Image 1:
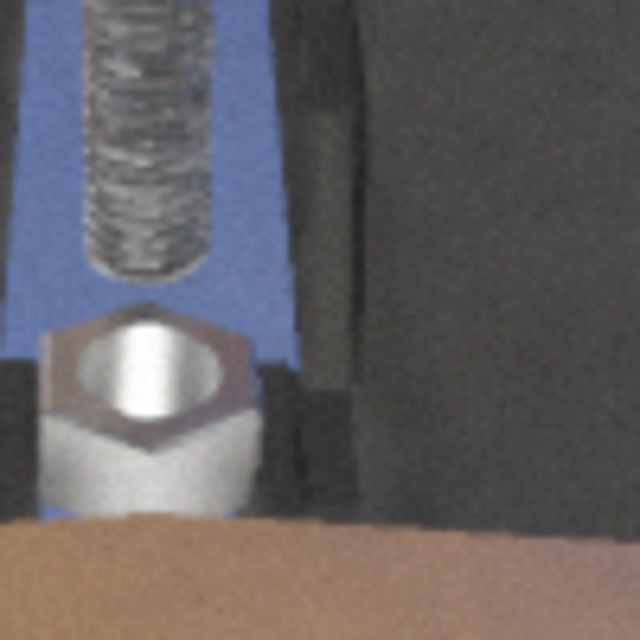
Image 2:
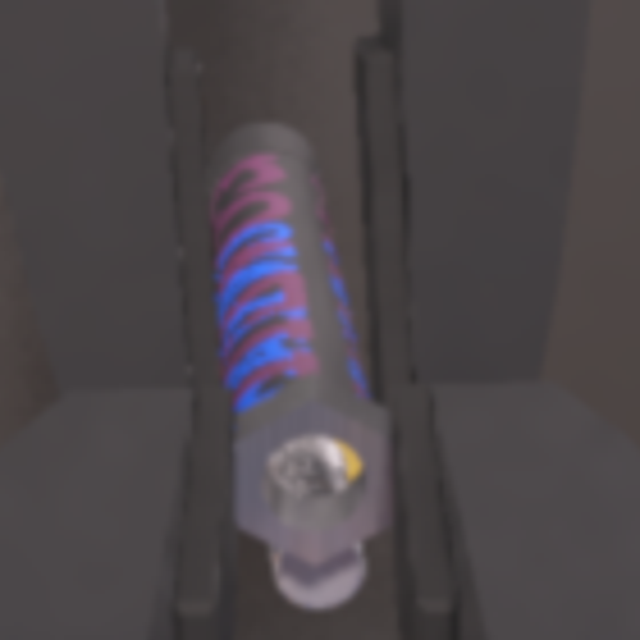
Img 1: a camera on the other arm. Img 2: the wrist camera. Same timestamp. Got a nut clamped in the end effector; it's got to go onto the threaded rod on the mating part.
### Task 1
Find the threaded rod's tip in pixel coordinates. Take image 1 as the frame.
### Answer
(148, 250)

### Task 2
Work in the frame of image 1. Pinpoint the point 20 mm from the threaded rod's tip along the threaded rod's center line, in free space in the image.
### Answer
(150, 579)

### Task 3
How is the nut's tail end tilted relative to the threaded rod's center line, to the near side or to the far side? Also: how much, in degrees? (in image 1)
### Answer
0°

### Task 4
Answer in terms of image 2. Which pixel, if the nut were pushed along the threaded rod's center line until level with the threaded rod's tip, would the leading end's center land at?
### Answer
(313, 449)

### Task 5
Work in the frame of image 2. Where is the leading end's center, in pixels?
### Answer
(313, 451)

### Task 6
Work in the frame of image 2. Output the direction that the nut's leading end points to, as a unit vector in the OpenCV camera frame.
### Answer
[0.01, -0.39, 0.92]

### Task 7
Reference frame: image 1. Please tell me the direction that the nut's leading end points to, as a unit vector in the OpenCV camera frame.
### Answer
[0.05, -0.88, -0.48]

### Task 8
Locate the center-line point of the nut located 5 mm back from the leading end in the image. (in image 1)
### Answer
(144, 458)

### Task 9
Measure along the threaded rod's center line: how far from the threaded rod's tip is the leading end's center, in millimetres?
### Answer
0.4 mm

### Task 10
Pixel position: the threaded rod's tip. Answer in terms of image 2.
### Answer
(319, 569)

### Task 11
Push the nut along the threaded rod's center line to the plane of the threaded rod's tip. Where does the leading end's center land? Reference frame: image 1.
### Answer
(150, 363)

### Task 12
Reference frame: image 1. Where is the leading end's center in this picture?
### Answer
(150, 370)

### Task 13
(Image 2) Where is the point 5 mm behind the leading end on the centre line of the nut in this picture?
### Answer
(313, 483)

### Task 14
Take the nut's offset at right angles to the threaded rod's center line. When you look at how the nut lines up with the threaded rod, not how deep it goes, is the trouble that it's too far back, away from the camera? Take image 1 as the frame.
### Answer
No

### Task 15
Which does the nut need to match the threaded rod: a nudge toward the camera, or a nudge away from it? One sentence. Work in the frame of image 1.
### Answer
It needs a nudge away from the camera.

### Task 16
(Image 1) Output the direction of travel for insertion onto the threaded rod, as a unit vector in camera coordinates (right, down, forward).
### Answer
[0.00, -0.88, -0.48]

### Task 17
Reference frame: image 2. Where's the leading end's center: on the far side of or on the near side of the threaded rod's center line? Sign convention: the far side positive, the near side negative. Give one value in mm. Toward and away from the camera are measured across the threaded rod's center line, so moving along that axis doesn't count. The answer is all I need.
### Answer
-8.5

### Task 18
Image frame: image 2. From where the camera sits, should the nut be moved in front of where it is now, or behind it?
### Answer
behind

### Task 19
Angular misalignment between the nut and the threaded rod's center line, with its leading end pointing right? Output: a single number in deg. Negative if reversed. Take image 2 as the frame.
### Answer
3
